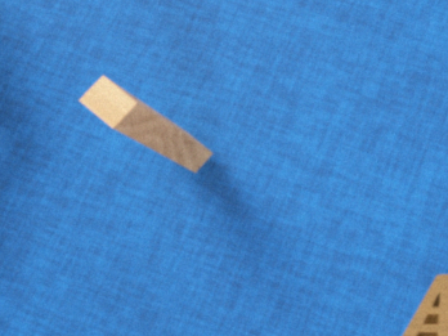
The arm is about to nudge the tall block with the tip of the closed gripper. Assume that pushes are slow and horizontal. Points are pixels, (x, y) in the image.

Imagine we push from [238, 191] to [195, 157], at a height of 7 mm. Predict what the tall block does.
It slides along with almost no turn.
